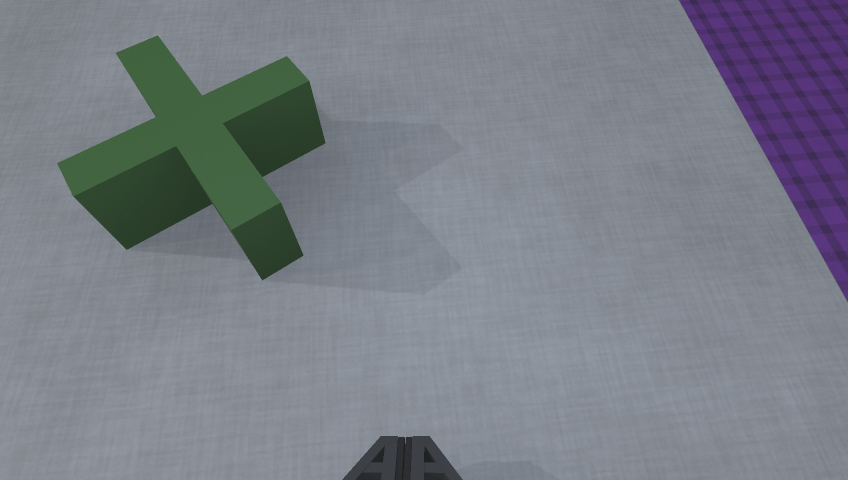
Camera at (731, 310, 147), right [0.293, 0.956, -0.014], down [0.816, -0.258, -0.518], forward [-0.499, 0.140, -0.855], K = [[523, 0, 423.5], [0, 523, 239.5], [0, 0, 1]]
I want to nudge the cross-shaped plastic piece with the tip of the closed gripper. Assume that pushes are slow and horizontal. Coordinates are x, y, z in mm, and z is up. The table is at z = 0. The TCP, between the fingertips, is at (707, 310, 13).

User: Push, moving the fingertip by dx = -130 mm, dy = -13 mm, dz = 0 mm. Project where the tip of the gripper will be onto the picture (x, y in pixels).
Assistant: (271, 93)

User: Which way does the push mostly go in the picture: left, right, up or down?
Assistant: up

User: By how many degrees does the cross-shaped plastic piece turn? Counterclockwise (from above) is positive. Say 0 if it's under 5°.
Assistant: 35

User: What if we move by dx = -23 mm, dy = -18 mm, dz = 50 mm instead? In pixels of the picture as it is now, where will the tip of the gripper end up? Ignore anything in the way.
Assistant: (262, 291)

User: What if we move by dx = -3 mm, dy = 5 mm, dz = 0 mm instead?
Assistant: (422, 427)

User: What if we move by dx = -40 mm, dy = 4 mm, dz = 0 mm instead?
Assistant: (380, 298)

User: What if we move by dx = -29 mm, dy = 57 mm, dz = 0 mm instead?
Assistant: (569, 280)
